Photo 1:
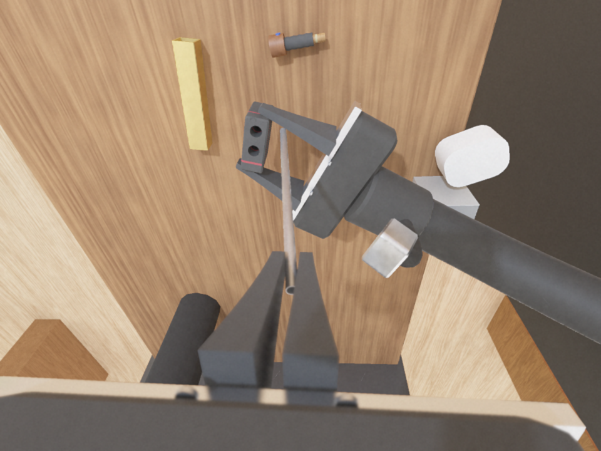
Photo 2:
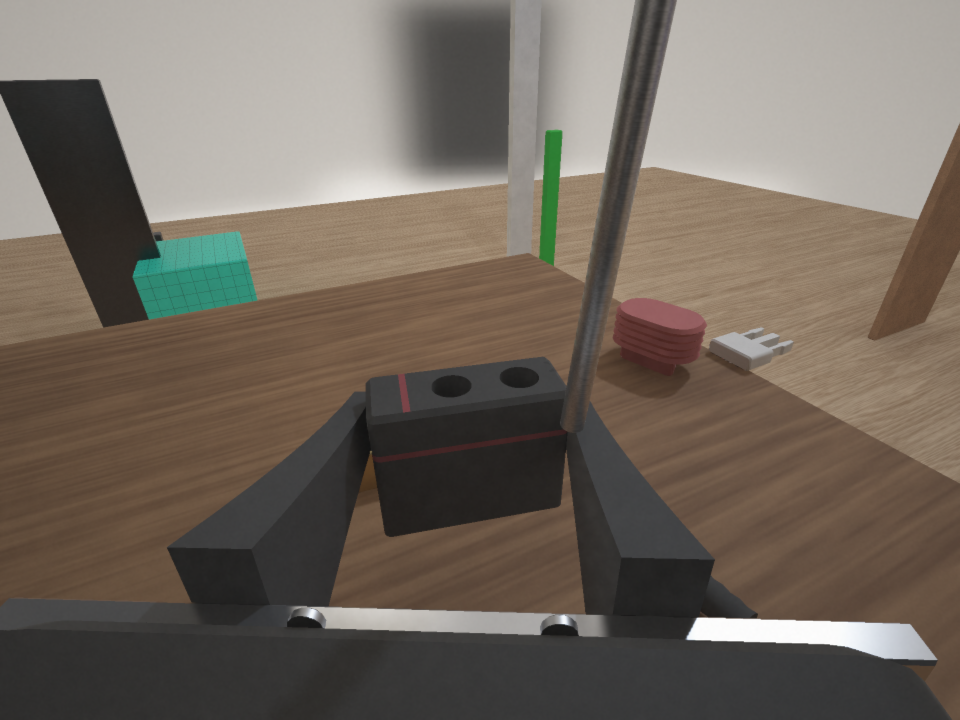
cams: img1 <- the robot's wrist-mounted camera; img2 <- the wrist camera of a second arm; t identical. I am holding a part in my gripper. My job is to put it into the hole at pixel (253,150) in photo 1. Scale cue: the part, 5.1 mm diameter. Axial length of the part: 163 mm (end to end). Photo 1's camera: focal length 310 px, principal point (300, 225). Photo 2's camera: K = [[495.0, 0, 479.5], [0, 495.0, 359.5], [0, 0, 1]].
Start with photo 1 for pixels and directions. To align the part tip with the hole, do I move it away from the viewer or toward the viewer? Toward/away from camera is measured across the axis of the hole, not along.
Away
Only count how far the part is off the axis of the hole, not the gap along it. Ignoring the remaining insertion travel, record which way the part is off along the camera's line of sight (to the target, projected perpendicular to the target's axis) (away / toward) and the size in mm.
Toward, 25.6 mm
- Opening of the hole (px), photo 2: (451, 385)
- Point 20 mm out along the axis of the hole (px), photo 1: (249, 161)
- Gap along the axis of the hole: 0.0004 m
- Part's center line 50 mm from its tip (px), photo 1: (284, 159)
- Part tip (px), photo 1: (283, 130)
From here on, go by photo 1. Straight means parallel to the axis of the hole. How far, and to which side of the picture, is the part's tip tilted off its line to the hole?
6° to the left
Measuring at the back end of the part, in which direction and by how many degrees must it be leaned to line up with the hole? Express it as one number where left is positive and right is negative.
+6°
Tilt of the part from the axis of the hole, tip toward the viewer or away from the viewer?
Away
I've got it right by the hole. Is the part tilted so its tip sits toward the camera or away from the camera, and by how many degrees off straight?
Tip away from the camera, 2°
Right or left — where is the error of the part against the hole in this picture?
Right
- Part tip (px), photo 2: (572, 424)
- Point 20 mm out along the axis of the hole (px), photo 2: (447, 310)
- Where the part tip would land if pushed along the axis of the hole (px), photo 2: (571, 426)
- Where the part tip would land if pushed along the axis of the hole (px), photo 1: (283, 130)
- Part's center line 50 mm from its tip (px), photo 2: (618, 188)
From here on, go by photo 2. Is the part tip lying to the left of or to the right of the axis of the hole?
Right
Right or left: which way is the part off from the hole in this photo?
It's off to the right.
